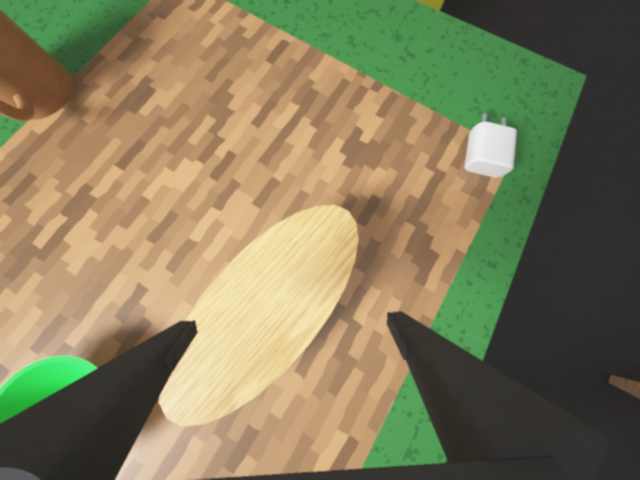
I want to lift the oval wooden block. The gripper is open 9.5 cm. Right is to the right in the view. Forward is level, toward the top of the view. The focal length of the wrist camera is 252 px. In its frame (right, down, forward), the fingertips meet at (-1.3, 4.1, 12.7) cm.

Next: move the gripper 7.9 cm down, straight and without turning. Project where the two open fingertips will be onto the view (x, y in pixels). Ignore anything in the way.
(241, 314) and (358, 309)

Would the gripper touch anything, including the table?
Yes.

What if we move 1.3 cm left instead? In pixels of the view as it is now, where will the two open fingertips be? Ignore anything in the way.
(170, 326) and (361, 317)

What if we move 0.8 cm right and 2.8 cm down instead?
(231, 319) and (386, 313)

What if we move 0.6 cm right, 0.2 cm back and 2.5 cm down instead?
(225, 324) and (384, 317)

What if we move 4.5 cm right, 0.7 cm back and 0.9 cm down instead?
(289, 338) and (464, 330)

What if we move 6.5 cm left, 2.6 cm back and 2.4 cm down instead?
(94, 369) and (264, 361)
